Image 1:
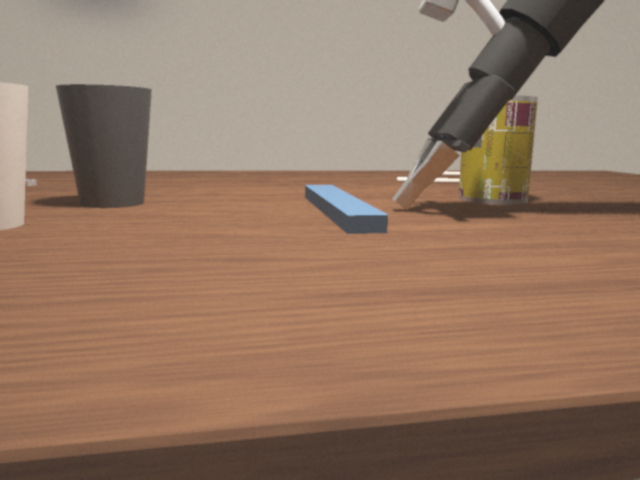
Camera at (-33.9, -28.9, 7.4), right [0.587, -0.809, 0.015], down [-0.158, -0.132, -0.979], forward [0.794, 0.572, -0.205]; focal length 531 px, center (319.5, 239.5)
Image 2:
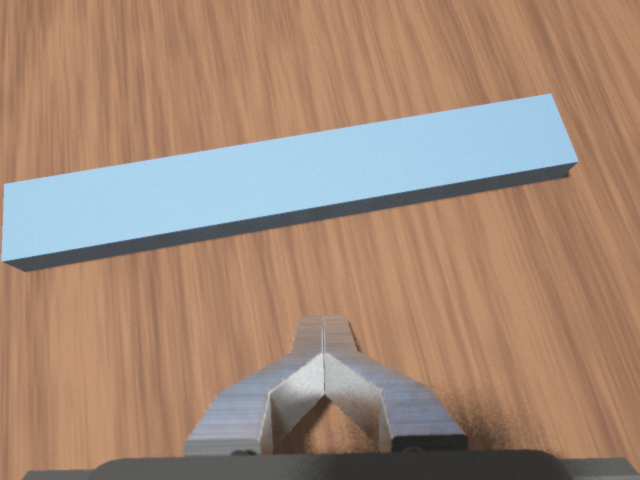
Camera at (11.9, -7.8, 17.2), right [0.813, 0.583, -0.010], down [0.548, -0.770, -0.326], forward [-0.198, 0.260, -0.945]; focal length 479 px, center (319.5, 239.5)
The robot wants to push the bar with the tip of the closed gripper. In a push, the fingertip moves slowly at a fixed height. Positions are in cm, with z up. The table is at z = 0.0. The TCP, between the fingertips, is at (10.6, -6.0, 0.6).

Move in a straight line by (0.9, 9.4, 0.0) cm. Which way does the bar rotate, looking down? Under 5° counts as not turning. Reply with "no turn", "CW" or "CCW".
CCW
